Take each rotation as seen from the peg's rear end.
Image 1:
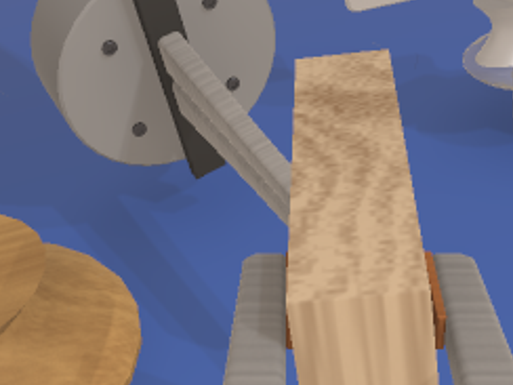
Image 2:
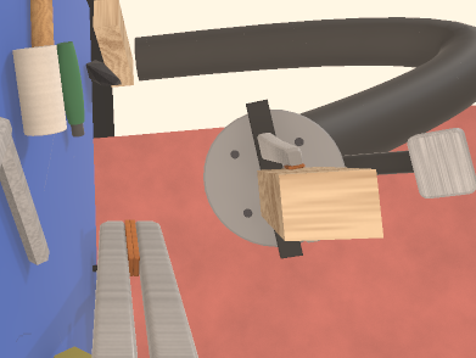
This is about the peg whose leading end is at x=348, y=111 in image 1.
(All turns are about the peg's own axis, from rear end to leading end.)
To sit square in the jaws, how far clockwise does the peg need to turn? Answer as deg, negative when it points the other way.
+7

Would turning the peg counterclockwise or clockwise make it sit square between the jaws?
Clockwise

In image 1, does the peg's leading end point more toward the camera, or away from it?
Away
